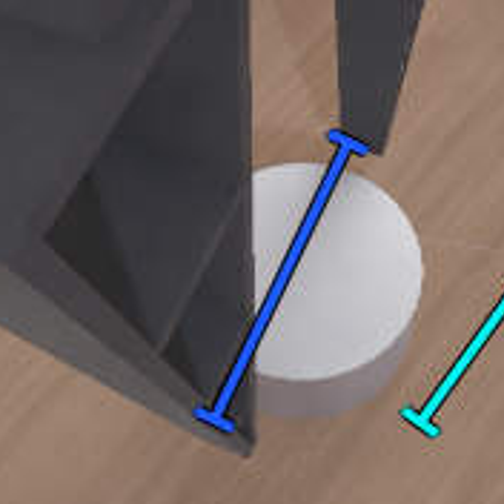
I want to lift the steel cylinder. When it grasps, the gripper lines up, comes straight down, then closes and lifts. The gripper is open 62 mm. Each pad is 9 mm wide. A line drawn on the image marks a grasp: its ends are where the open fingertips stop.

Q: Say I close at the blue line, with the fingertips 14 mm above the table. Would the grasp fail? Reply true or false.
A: false
